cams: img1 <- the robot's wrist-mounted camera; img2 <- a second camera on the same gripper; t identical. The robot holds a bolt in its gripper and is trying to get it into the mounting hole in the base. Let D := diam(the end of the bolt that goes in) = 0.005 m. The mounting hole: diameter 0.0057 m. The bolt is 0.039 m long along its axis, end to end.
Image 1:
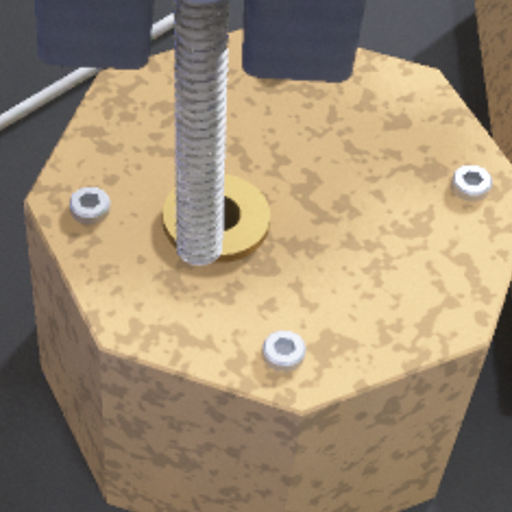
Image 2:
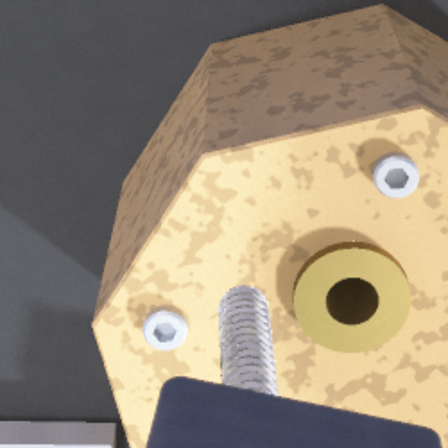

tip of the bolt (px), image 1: (199, 249)
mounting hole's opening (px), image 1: (216, 213)
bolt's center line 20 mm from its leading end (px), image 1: (200, 105)
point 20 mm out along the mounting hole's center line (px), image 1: (225, 83)
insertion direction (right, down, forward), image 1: [-0.02, 0.53, 0.85]
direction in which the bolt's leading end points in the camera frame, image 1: [0.00, 0.56, 0.83]
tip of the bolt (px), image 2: (243, 306)
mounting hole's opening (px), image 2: (352, 301)
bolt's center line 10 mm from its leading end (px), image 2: (247, 367)
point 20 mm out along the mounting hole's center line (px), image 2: (373, 427)
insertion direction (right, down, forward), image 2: [-0.02, -0.24, 0.97]
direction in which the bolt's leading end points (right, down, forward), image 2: [-0.06, -0.22, 0.97]
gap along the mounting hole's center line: 8 mm
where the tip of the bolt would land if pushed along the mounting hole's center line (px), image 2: (243, 263)
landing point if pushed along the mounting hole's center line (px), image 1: (196, 296)

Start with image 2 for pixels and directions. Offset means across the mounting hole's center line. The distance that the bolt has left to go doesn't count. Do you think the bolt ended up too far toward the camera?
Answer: Yes

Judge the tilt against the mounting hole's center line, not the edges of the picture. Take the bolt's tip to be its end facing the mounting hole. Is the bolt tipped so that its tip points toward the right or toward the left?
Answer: Its tip points toward the left.

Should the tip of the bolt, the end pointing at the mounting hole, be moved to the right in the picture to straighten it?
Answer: Yes

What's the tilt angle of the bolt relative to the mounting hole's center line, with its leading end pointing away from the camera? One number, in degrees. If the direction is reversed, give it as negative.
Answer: 1

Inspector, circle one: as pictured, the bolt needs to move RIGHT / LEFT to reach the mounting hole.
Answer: Right

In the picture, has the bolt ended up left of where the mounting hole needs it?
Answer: Yes
